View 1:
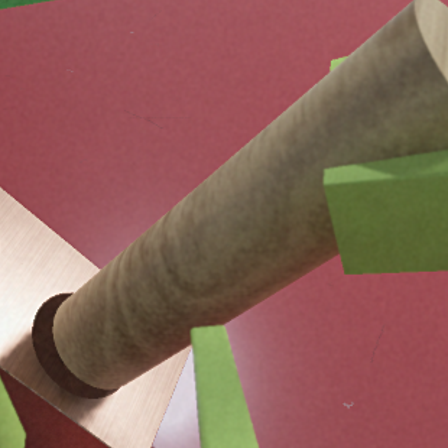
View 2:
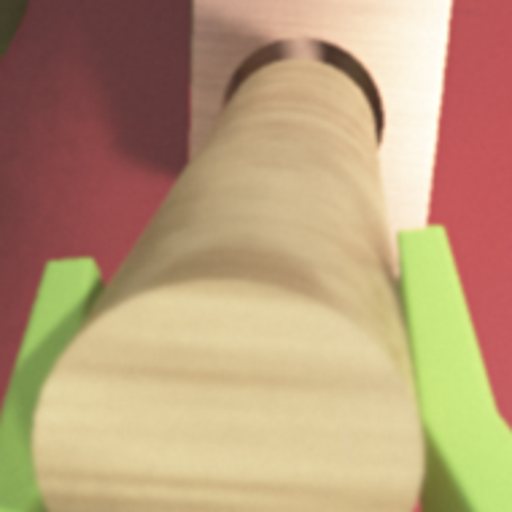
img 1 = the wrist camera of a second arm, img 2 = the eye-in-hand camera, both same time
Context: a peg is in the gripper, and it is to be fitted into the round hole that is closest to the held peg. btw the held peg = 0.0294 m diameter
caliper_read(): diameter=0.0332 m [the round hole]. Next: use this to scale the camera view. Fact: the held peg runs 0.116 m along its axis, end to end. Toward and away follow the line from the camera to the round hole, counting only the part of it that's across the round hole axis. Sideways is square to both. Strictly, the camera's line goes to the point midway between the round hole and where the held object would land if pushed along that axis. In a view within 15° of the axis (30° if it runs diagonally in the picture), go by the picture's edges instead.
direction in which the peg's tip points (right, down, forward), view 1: [-0.60, 0.40, 0.69]

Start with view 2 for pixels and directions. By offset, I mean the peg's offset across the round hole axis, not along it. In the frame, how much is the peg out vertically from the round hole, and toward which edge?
1.7 mm, toward the bottom edge

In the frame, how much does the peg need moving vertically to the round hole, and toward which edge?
1.7 mm, toward the top edge

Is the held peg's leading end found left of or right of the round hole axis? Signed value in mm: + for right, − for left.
-0.4
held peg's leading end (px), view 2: (299, 135)
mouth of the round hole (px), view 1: (84, 344)
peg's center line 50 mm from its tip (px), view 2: (283, 208)
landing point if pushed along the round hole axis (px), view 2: (300, 128)
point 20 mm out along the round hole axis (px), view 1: (122, 315)
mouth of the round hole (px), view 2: (302, 120)
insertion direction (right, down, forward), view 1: [-0.60, 0.40, 0.69]
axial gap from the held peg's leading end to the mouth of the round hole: 6.0 mm
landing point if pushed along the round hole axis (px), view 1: (88, 348)
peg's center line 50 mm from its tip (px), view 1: (213, 257)
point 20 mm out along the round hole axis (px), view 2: (297, 142)
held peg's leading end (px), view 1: (99, 340)
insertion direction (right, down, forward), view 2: [-0.01, -0.30, 0.95]

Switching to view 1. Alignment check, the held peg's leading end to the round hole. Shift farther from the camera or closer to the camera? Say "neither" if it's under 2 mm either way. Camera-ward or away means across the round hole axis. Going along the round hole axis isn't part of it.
neither
